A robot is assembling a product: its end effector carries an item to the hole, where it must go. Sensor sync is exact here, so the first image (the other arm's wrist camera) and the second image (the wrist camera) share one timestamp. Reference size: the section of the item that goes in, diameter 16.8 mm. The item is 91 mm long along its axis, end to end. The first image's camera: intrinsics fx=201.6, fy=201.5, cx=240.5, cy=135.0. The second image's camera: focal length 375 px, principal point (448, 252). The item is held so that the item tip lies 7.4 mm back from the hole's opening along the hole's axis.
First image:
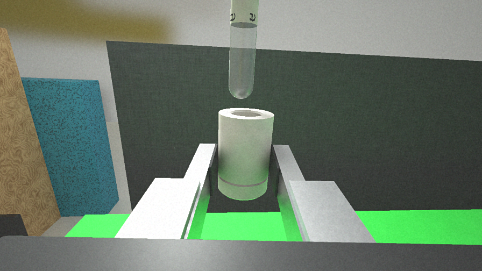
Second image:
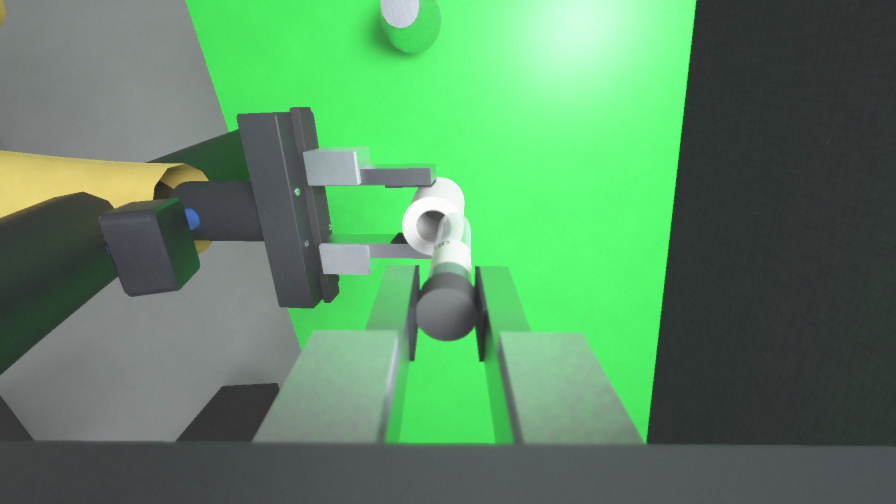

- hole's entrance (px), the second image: (432, 227)
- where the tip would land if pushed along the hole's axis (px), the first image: (239, 109)
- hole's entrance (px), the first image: (246, 113)
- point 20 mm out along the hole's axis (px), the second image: (429, 239)
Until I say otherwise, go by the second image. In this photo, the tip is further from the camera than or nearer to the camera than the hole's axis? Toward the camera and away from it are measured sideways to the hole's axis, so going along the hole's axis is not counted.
nearer
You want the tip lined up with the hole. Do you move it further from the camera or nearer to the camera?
further
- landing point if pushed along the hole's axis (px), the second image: (455, 219)
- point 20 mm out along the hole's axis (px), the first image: (248, 80)
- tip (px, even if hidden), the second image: (454, 223)
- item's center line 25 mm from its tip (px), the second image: (453, 240)
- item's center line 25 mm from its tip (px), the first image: (242, 59)
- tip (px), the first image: (240, 98)
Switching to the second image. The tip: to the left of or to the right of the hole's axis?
right
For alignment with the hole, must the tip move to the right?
no
